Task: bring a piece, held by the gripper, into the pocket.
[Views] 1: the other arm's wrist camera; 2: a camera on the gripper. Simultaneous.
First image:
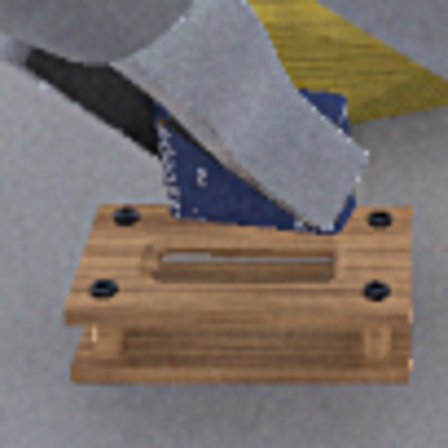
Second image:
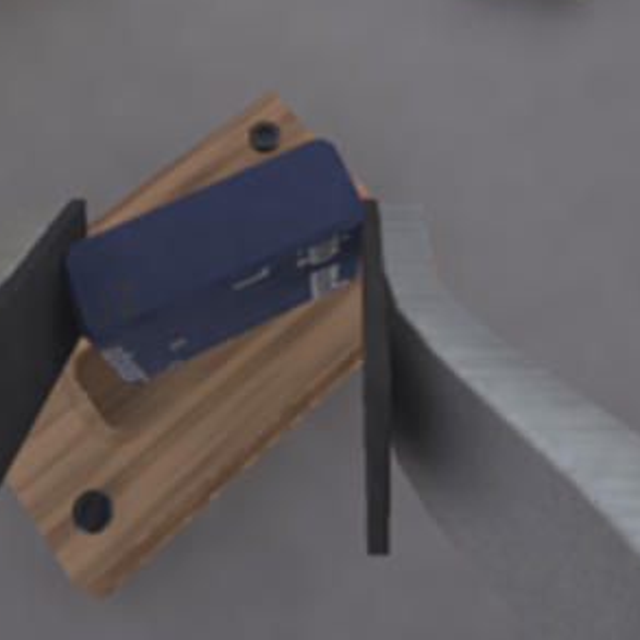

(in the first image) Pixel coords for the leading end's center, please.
(263, 213)
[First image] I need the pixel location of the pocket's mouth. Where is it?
(244, 259)
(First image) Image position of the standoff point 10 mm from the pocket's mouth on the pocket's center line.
(241, 206)
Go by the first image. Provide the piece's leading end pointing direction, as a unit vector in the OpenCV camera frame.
[0.00, 0.84, 0.54]
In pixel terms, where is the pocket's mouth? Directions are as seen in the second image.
(191, 314)
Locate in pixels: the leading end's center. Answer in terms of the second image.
(232, 290)
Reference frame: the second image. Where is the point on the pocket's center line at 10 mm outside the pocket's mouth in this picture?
(183, 288)
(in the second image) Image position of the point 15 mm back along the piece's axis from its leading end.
(219, 251)
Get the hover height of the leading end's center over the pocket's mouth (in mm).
11.3
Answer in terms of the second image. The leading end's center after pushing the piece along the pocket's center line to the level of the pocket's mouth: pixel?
(238, 320)
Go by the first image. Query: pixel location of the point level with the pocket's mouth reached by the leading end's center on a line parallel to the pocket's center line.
(266, 273)
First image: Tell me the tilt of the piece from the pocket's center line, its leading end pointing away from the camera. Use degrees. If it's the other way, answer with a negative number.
1
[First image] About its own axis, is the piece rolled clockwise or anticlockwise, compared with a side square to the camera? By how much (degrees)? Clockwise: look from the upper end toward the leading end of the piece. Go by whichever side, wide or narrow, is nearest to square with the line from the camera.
24° clockwise
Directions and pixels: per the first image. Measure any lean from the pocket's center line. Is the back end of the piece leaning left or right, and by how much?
Left, 3°
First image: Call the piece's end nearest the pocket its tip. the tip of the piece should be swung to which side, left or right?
left
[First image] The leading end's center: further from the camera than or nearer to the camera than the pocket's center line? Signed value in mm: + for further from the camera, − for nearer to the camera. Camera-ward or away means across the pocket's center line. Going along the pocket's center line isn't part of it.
-4.8
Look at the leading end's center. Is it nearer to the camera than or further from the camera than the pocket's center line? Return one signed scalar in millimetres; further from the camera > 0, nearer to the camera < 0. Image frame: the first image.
-4.8
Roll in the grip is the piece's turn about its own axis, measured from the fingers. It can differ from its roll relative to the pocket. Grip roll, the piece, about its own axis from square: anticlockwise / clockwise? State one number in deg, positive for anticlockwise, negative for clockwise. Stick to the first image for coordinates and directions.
26
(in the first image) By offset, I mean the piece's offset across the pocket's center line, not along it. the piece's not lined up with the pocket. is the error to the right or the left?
to the right
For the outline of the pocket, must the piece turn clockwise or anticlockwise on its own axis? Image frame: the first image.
Anticlockwise
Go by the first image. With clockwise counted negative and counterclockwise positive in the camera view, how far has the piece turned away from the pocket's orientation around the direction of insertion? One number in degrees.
-16°
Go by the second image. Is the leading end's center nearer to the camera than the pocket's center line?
Yes
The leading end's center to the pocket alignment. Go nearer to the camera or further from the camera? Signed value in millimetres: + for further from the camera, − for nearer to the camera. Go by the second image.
2.4
